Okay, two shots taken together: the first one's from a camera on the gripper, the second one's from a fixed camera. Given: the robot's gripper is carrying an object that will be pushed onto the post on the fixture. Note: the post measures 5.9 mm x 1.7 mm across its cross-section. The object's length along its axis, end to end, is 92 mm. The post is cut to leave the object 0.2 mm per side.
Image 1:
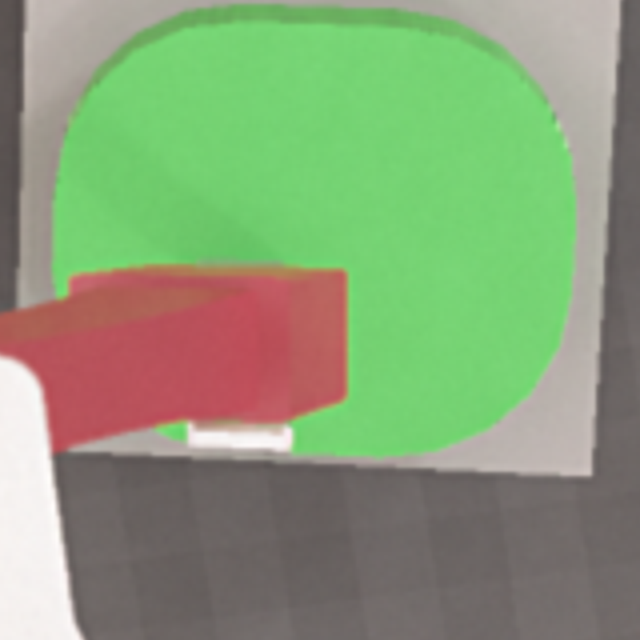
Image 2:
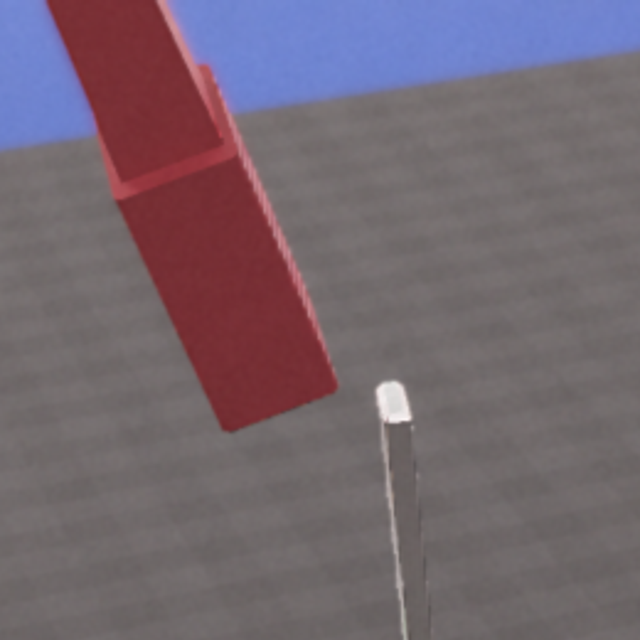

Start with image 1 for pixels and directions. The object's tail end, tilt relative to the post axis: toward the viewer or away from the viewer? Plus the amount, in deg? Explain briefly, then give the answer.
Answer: Leading end at (244, 333)
30 mm back along its center line: (123, 360)
If it were straight, that would be at (242, 521)
The difference has a component of 147.8 px toward the viewer
At about 19.43 px/mm, that's 147.8 / 19.43 = 7.6 mm
Its tail end leans asin(7.6 / 30) = 15° that way, so its leading end points away from the viewer
Answer: Toward, 15°
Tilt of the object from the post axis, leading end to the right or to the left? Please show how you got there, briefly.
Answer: Leading end at (244, 333)
30 mm back along its center line: (123, 360)
If it were straight, that would be at (242, 521)
The difference has a component of 120.9 px to the left
At about 20.6 px/mm, that's 120.9 / 20.6 = 5.9 mm
Its tail end leans asin(5.9 / 30) = 11° that way, so its leading end points to the right
Answer: Right
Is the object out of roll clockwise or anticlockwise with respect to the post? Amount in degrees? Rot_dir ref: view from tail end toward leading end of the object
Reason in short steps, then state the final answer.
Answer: Across its leading end, its midline runs from (244, 400) to (244, 265)
Matched to the post, that would run from (240, 400) to (248, 265)
So it's rolled about 3° anticlockwise
Answer: Anticlockwise, 3°
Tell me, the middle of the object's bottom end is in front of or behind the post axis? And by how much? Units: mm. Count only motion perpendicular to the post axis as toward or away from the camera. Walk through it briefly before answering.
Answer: Image 1: leading end at (244, 333), post at (239, 440)
Image 2: leading end at (267, 364), post at (392, 397)
Let g be the gap along the axis, d the offset away from image 1's camera, and s the offset to the right in image 1
s ≈ 0.2 mm
In image 1 it looks -6.0 mm out along the axis: 0.33 g + 0.94 d = -6.0
In image 2 it looks 2.7 mm out along the axis: 0.92 g + 0.03 d + 0.38 s = 2.7
Solving: g = 3.1 mm, d = -7.5 mm
Answer: In front, 7.5 mm
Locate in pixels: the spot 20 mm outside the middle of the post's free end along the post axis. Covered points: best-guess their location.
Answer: (237, 567)
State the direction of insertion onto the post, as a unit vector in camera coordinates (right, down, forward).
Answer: [0.12, -0.23, 0.96]
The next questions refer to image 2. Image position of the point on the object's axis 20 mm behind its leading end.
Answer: (147, 95)
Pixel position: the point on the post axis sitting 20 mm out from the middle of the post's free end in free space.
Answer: (360, 88)
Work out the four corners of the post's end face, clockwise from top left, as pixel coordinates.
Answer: (381, 382), (396, 381), (404, 412), (389, 414)
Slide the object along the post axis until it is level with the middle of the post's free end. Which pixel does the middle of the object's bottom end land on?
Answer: (273, 410)
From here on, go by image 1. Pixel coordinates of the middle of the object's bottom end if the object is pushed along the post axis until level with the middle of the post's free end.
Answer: (244, 316)
